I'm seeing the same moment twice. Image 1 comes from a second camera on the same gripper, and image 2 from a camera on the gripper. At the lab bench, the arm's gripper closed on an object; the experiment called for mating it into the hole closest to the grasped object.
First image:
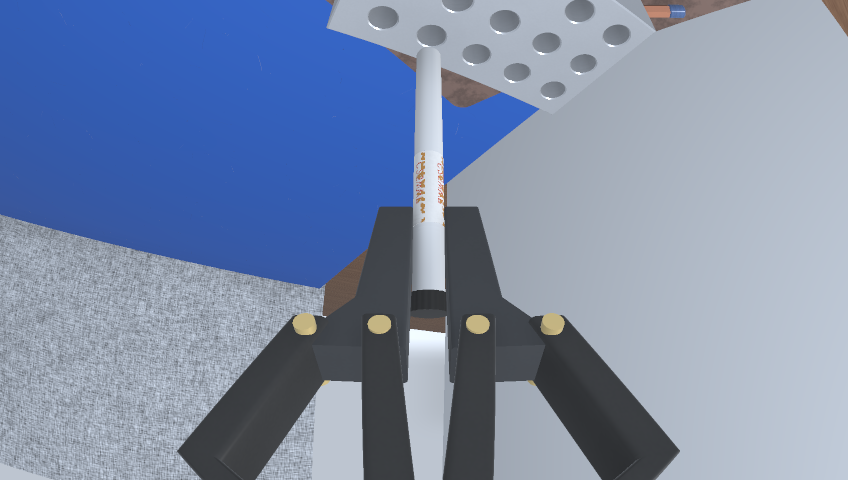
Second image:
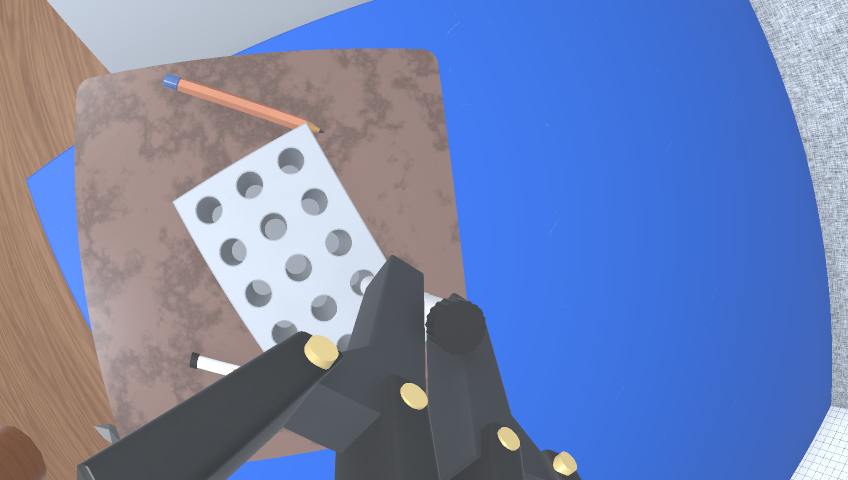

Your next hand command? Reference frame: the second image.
It's lined up and straight, so guide it straight in.
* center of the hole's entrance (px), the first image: (431, 36)
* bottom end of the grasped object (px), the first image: (428, 54)
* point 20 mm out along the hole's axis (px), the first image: (430, 72)
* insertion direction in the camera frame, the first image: [0.03, -0.92, 0.39]
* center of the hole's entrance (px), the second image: (363, 283)
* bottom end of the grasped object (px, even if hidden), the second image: (370, 286)
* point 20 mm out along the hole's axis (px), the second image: (373, 287)
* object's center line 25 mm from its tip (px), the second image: (383, 292)
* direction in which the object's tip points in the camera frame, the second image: [-0.31, 0.02, 0.95]
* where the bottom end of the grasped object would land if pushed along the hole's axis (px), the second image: (365, 283)
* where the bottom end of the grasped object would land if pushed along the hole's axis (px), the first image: (429, 36)
